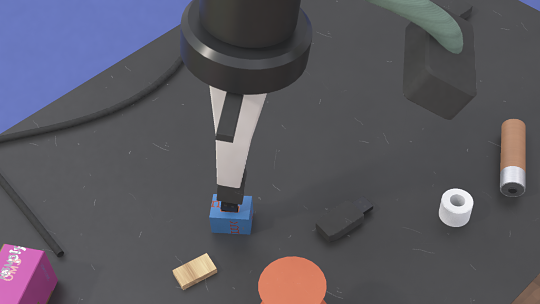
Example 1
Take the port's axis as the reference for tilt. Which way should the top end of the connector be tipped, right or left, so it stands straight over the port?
It should be tipped left.
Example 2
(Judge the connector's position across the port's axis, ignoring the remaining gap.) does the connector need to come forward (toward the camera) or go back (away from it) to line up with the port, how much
back, 2 mm
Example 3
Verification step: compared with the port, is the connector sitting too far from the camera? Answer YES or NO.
NO
